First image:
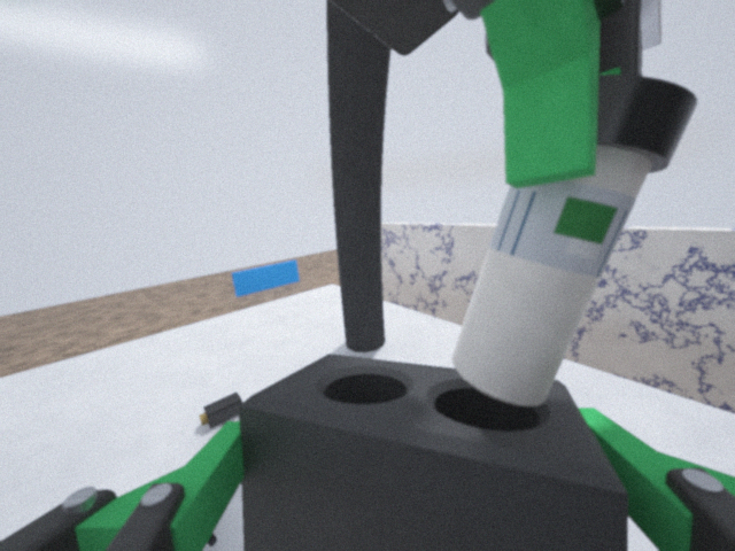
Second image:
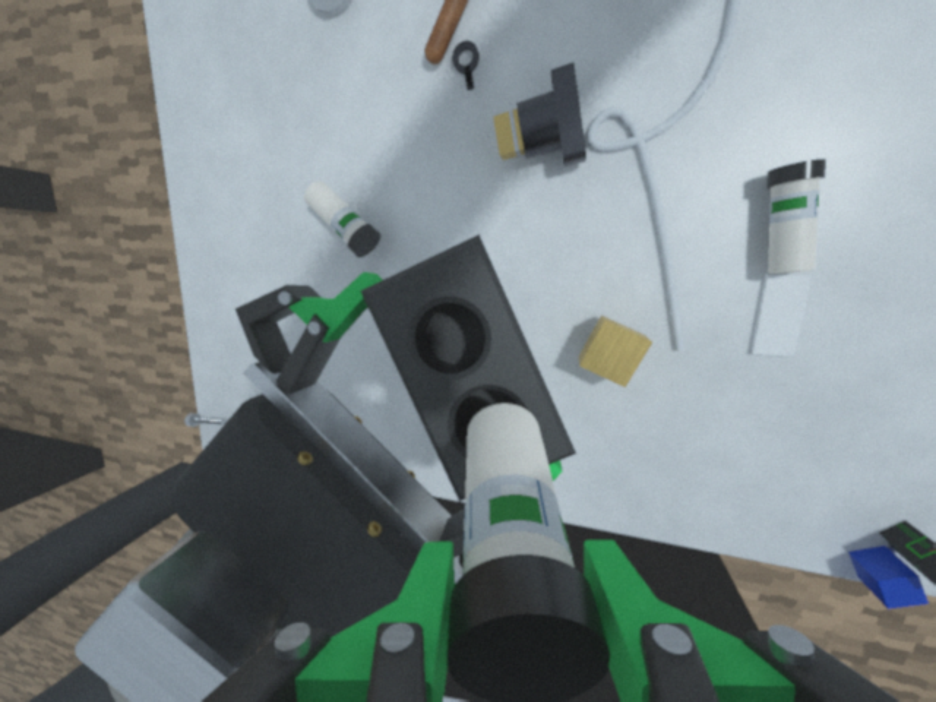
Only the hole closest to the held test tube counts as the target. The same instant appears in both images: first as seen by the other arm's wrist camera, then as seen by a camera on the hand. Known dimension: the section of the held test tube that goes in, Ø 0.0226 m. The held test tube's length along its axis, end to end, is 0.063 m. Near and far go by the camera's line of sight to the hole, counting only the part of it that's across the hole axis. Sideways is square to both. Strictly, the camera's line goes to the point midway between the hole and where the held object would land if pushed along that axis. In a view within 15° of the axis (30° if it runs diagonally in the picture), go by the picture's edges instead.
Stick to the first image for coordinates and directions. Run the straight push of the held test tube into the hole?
No. Swing the held test tube's back end 18 deg left and 7 deg away from the camera, pivoting on its tip. Shift the held test tube 2.6 mm left and 3.8 mm towards the camera. Then guide it straight in.
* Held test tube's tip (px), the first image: (494, 377)
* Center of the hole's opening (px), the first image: (483, 399)
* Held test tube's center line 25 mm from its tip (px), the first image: (531, 284)
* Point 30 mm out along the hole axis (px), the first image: (482, 276)
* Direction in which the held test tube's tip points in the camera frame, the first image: [-0.23, 0.94, 0.25]
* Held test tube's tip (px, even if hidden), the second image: (503, 432)
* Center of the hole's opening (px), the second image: (488, 425)
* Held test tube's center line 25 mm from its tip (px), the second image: (509, 491)
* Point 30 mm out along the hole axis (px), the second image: (488, 460)
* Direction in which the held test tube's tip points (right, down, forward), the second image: [0.02, -0.42, 0.91]
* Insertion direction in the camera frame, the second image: [0.06, -0.09, 0.99]
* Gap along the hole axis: 4.5 mm
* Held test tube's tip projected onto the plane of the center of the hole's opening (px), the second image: (502, 428)
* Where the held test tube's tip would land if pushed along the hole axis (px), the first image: (495, 394)

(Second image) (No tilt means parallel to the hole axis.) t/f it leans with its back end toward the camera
false
